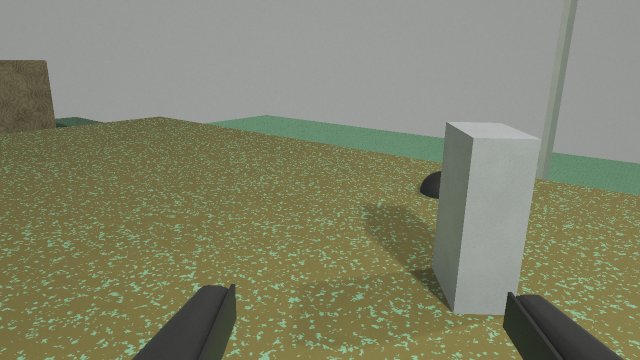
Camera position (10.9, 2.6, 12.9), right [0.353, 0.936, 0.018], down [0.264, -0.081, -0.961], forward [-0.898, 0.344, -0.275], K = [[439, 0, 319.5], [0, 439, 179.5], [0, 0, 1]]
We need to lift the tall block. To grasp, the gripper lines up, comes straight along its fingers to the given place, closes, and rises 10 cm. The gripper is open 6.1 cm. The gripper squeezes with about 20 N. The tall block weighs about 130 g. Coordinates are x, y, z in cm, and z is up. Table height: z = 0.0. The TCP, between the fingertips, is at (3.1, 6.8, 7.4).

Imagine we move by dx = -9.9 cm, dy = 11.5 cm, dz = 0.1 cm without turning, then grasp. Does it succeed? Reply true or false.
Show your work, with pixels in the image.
Open fingertips: (422, 164) and (540, 167)
Their height above the table: 7.5 cm
Way in: clear.
The fingers overlap it by 2.0 cm from their tips.
Width at the pads: 3.1 cm
Once gripped, the pads press on it head-on.
Weight: about 130 g
Center of mass: (478, 213)
The pads can hold that.
Answer: true
